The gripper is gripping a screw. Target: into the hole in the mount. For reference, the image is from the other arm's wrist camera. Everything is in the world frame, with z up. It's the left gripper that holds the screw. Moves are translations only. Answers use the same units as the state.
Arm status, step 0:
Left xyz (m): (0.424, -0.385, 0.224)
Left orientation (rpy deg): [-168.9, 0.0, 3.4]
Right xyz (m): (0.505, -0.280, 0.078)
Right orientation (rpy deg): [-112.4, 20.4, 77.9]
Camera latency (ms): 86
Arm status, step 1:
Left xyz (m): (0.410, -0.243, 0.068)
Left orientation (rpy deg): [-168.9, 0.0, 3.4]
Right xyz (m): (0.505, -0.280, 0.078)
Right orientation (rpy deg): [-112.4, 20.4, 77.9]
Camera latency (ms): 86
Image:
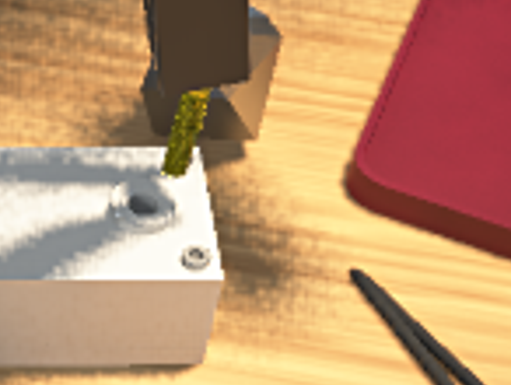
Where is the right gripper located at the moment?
(0.505, -0.280, 0.078)

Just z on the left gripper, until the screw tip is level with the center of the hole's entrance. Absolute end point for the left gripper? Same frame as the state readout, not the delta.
(0.410, -0.243, 0.059)

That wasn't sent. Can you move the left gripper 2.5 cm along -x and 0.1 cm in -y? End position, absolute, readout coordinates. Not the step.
(0.385, -0.244, 0.068)

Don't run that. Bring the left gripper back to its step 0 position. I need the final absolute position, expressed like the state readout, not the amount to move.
(0.424, -0.385, 0.224)
